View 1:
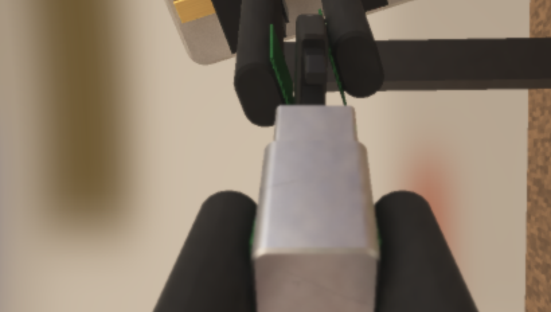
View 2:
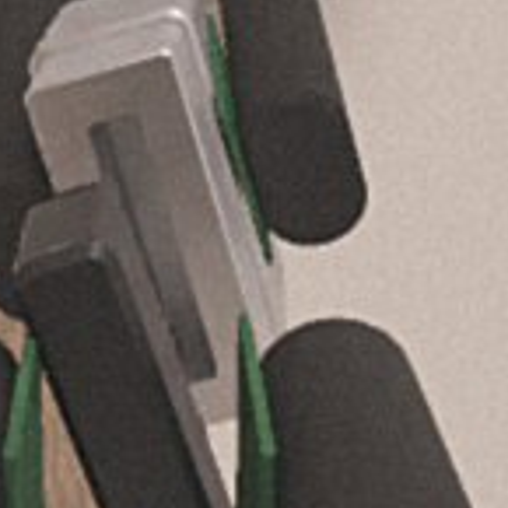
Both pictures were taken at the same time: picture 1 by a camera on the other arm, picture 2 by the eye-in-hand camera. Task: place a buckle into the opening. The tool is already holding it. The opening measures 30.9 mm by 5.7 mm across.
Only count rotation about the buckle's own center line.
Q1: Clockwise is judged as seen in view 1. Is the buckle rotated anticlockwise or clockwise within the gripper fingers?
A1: clockwise

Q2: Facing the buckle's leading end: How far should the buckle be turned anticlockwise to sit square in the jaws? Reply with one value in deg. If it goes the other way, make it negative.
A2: 19.3

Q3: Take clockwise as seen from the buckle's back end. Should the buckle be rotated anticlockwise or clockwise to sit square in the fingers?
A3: clockwise

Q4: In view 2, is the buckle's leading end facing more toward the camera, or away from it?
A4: away

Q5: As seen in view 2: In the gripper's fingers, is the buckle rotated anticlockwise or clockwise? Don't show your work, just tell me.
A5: anticlockwise
